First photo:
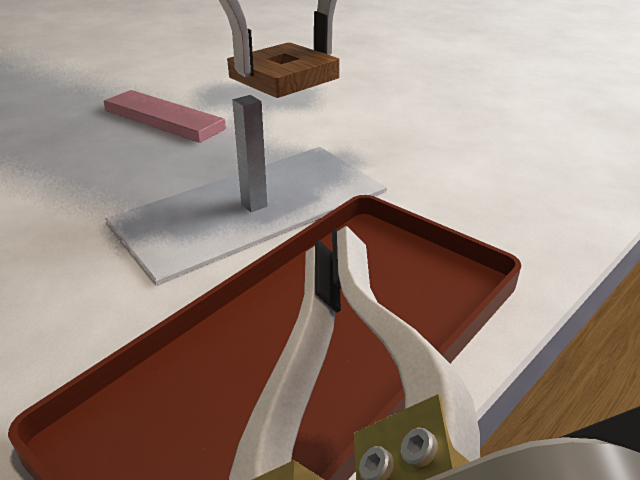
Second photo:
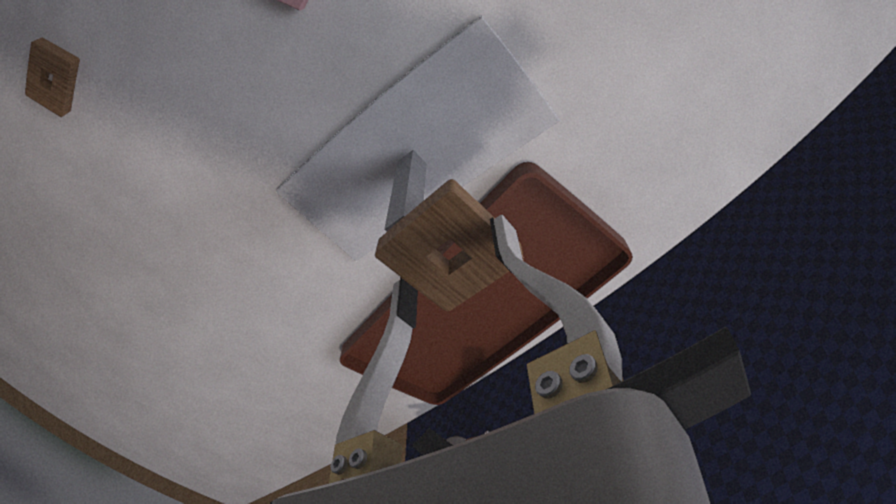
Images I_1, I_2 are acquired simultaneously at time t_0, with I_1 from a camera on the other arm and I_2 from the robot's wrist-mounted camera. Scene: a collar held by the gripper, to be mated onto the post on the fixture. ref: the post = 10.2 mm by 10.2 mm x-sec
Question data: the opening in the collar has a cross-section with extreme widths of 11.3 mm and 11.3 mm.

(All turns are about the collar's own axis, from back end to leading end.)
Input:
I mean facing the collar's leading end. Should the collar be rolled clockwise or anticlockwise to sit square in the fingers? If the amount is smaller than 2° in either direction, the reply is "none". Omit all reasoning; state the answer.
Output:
anticlockwise
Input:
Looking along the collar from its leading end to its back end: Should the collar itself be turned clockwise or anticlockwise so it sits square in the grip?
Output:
anticlockwise
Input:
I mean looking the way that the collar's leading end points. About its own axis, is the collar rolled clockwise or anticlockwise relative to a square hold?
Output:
anticlockwise
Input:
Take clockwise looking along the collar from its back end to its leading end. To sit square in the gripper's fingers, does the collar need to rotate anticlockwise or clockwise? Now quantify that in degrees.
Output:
clockwise, 4.7°
